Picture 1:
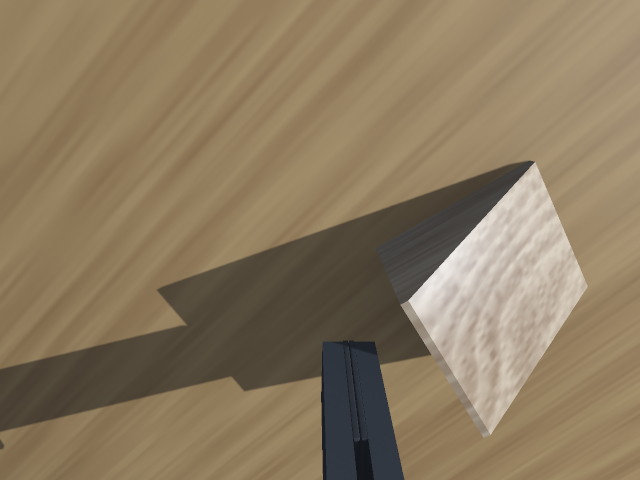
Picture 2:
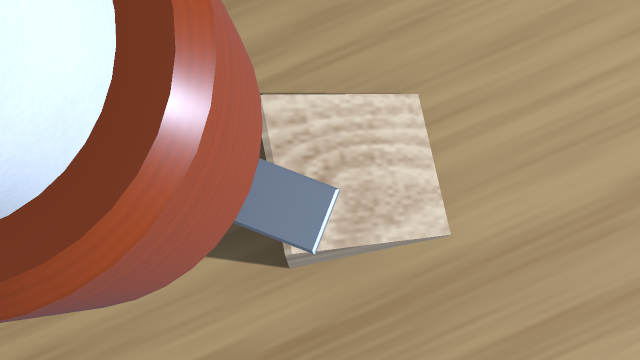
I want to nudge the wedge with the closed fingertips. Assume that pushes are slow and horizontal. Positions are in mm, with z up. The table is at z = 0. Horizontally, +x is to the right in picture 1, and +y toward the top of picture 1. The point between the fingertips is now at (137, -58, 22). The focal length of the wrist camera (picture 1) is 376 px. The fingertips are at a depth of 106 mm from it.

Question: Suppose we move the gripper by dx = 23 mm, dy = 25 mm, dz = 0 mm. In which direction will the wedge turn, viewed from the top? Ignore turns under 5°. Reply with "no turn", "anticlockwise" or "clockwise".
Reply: clockwise

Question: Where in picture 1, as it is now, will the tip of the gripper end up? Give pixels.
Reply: (438, 287)

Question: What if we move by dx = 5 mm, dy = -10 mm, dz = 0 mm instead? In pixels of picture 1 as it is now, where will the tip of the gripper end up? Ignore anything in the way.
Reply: (362, 396)

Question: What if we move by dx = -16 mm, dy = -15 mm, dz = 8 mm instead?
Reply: (289, 432)

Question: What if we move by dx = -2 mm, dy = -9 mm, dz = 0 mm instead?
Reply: (338, 393)
